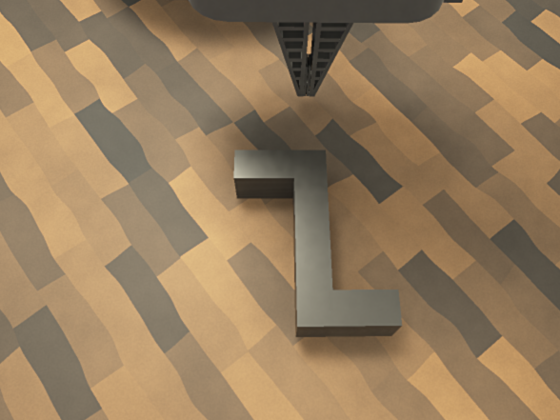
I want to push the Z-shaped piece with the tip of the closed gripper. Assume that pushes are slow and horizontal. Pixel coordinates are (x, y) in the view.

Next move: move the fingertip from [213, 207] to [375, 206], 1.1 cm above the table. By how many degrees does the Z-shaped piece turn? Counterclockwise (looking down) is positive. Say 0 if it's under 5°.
-45
